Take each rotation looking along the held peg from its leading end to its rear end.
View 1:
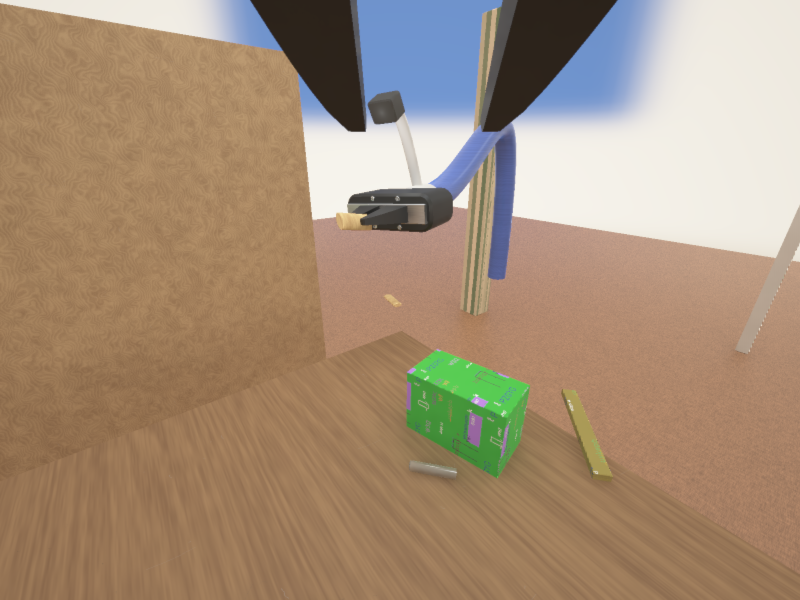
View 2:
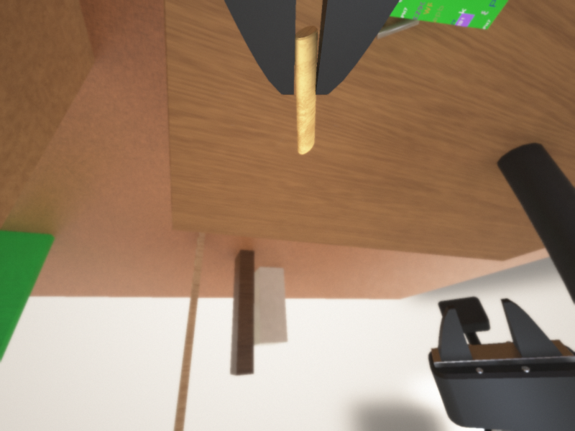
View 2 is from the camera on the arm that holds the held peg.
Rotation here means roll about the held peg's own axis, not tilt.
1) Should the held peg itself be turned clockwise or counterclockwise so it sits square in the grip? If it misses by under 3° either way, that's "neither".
clockwise
